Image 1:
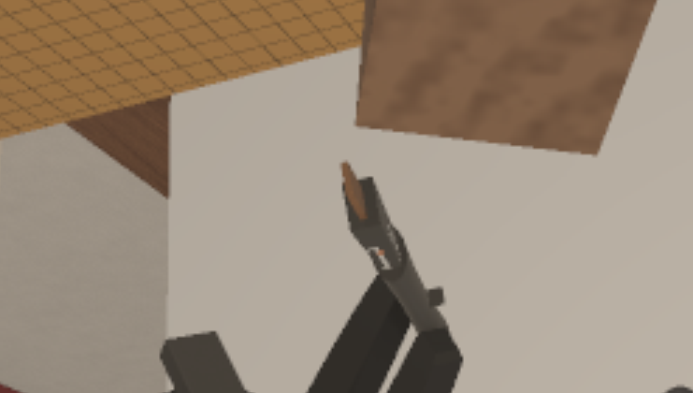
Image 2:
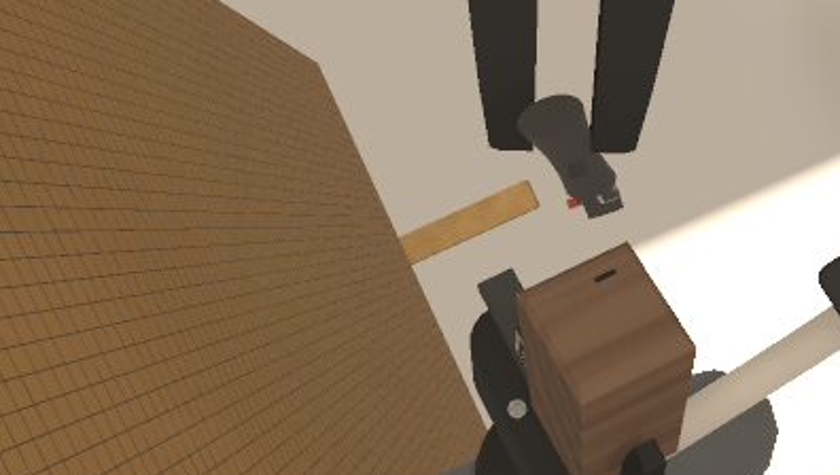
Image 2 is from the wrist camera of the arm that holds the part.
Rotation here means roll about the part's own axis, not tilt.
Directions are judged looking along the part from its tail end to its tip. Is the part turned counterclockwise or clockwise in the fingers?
Counterclockwise

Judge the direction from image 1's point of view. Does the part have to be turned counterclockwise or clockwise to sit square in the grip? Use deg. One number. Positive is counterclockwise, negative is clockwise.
18

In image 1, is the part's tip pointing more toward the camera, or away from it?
Toward

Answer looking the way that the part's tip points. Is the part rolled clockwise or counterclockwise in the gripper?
Counterclockwise
